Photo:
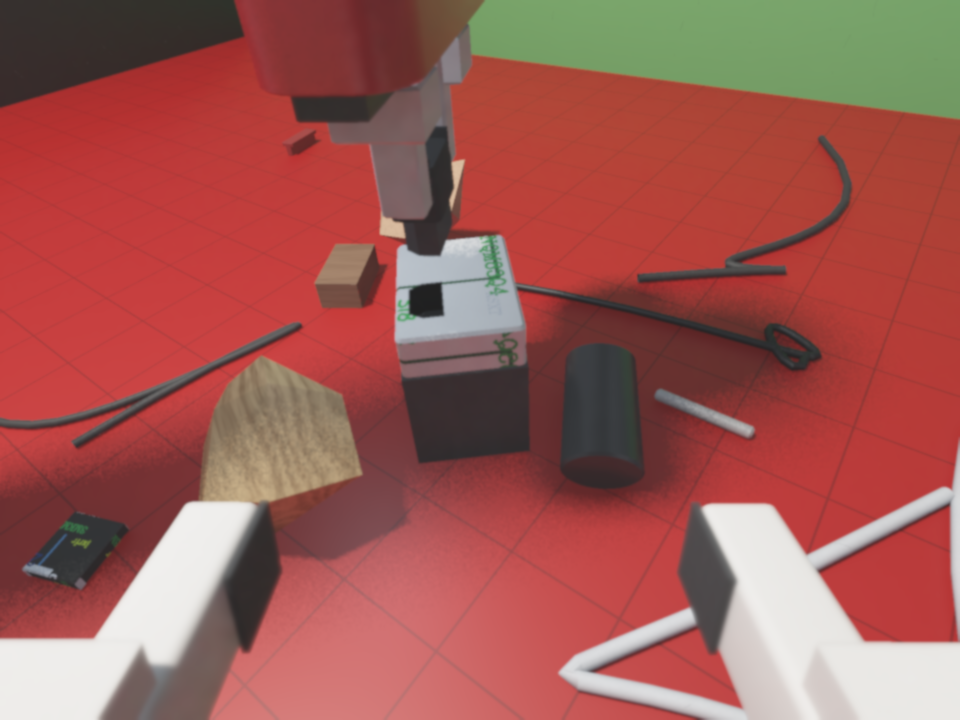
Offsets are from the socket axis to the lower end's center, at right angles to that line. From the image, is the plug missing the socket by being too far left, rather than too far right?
No

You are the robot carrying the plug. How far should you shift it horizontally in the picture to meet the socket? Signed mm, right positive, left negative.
-5 mm

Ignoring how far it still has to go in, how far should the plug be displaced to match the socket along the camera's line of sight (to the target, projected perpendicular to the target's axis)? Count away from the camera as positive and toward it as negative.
-2 mm

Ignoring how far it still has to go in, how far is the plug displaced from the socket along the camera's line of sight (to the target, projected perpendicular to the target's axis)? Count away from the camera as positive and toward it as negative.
+2 mm

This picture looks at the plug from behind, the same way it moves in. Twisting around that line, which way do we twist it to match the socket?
Counterclockwise.

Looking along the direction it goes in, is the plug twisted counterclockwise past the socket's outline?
No.
